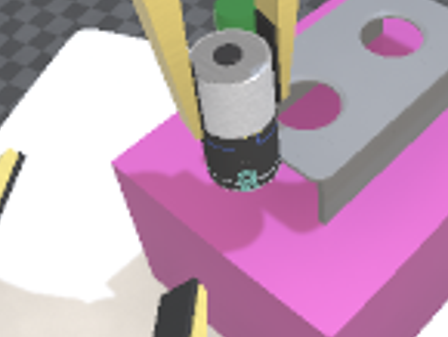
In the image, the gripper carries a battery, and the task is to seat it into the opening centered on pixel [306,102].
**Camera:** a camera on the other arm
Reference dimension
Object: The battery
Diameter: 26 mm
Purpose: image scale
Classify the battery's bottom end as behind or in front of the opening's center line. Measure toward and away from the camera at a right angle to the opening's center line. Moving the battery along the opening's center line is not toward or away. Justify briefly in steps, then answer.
Bottom at [243, 162], opening at [306, 102]
Gap along the axis ≈ 2.3 mm
Pushed straight in, it lands at [244, 167]
Its miss has a component of 58.7 px toward the viewer
Scale that way ≈ 2.04 px/mm
Offset = 58.7 / 2.04 = 28.8 mm
Final answer: in front

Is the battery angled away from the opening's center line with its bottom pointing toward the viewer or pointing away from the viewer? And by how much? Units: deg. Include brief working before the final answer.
Bottom at [243, 162]
50 mm back along its center line: [228, 56]
If it were straight, that would be at [228, 56]
The difference has a component of 0.2 px away from the viewer
At about 2.21 px/mm, that's 0.2 / 2.21 = 0.1 mm
Its back end leans asin(0.1 / 50) = 0° that way
Final answer: 0°

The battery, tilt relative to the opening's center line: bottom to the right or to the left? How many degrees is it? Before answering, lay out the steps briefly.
Bottom at [243, 162]
50 mm back along its center line: [228, 56]
If it were straight, that would be at [228, 56]
The difference has a component of 0.0 px to the right
At about 3.31 px/mm, that's 0.0 / 3.31 = 0.0 mm
Its back end leans asin(0.0 / 50) = 0° that way
Final answer: 0°

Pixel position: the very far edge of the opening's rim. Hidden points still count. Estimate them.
[303, 77]

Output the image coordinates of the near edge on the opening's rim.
[310, 127]

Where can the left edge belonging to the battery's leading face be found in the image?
[207, 166]

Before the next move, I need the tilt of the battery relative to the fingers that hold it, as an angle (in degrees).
0

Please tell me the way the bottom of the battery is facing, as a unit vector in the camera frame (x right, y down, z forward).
[0.00, 0.65, 0.76]
